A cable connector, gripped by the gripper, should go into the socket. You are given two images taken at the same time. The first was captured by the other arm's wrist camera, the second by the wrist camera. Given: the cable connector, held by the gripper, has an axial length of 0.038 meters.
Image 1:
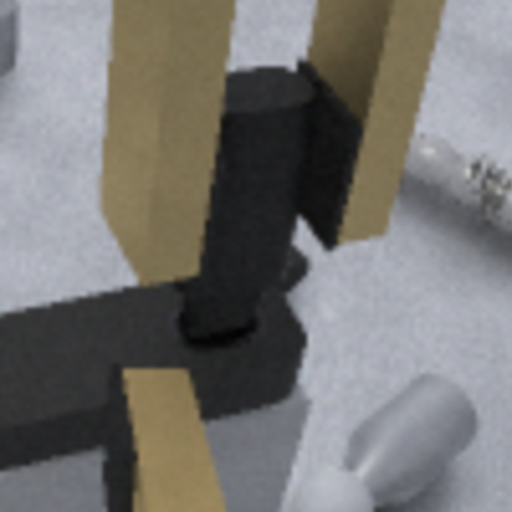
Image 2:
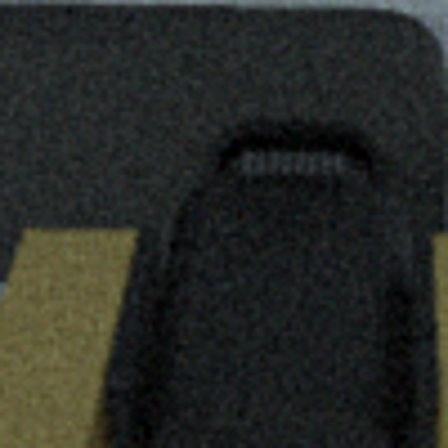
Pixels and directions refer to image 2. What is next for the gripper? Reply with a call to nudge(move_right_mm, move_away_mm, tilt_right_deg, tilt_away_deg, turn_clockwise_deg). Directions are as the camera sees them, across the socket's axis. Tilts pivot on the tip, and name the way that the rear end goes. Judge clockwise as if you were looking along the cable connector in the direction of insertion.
nudge(0.0, 0.0, 0, 0, 0)

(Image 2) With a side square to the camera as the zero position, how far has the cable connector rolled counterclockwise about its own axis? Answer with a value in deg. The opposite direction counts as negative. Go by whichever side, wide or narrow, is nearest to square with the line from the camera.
4
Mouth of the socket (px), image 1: (217, 322)
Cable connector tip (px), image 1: (220, 309)
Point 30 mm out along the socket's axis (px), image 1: (246, 157)
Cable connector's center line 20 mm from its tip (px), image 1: (239, 200)
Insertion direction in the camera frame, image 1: [0.00, 0.71, 0.70]
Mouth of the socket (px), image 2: (296, 176)
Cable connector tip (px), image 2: (294, 191)
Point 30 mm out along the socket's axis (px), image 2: (279, 375)
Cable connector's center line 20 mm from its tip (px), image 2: (283, 320)
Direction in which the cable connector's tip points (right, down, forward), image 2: [0.01, -0.41, 0.91]
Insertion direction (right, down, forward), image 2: [0.01, -0.41, 0.91]
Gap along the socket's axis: 2.8 mm
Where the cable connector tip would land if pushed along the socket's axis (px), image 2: (296, 176)
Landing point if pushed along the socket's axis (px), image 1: (217, 322)
